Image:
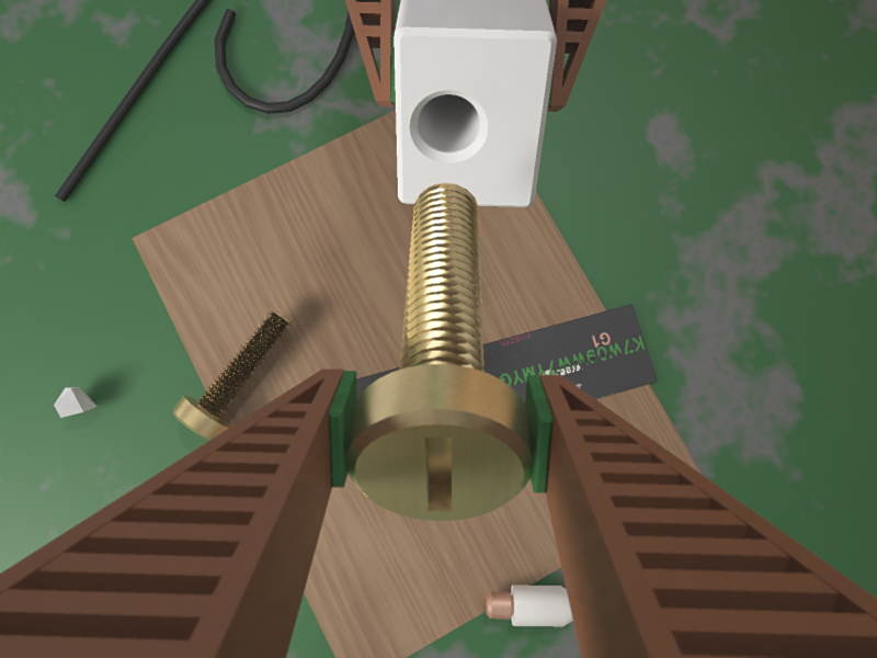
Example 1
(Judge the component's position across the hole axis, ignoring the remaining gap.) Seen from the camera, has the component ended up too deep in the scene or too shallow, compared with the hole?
Too deep
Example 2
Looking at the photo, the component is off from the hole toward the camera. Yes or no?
No
